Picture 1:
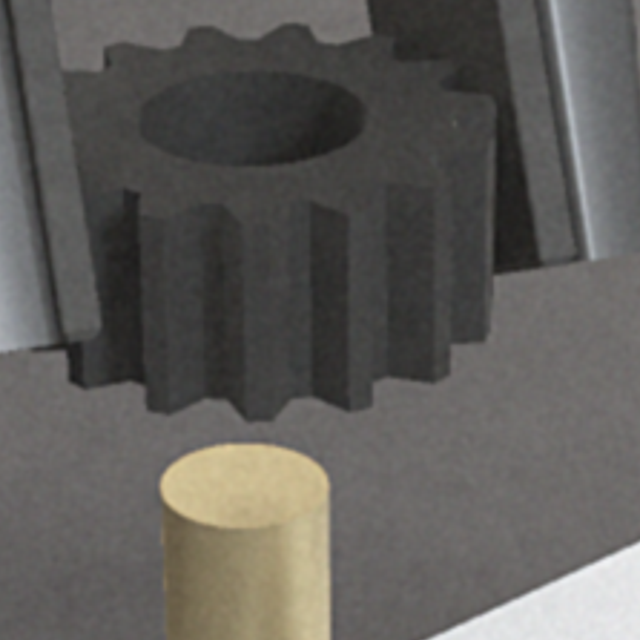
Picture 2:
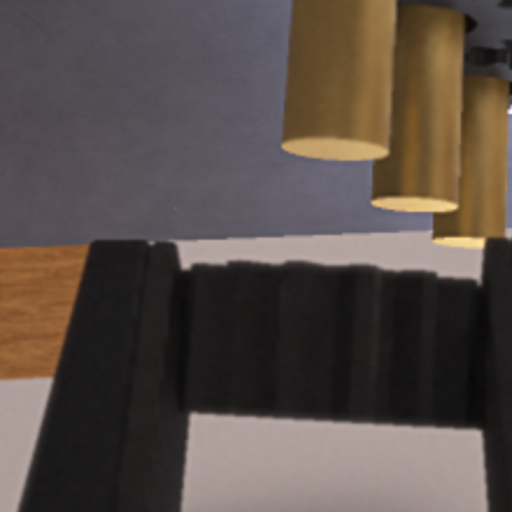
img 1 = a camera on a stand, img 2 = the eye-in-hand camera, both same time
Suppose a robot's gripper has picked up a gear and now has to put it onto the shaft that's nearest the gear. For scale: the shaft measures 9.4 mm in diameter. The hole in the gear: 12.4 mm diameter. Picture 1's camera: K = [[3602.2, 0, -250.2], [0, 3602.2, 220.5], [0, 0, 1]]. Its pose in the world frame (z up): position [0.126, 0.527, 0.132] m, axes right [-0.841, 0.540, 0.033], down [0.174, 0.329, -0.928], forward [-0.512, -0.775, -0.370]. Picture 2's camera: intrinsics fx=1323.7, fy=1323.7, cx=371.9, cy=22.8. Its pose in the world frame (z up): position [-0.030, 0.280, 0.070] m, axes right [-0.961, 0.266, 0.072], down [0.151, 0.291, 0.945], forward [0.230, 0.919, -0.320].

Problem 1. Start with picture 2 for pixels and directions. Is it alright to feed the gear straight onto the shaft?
Yes. It's lined up and straight, so push it straight on.
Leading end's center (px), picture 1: [255, 307]
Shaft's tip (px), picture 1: [244, 485]
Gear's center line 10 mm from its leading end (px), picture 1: [252, 142]
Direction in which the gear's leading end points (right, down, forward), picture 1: [0.08, 0.90, 0.44]
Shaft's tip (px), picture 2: [334, 149]
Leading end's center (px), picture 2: [336, 279]
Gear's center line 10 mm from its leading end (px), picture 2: [329, 402]
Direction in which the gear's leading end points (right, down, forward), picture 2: [0.06, -0.96, 0.29]
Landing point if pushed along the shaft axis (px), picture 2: [344, 150]
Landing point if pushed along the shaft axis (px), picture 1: [258, 481]
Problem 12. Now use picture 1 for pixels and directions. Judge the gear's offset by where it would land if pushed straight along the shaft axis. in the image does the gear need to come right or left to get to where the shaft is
left
